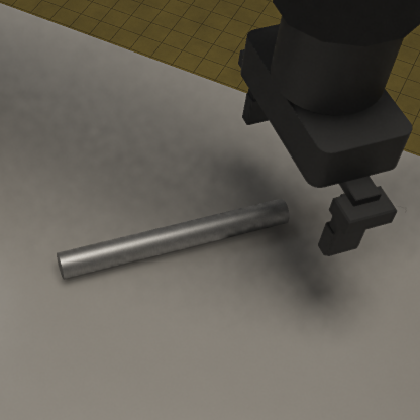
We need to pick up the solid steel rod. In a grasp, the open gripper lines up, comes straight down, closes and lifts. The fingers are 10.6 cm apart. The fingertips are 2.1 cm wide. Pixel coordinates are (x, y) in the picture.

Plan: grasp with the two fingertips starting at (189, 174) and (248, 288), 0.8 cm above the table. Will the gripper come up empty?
No
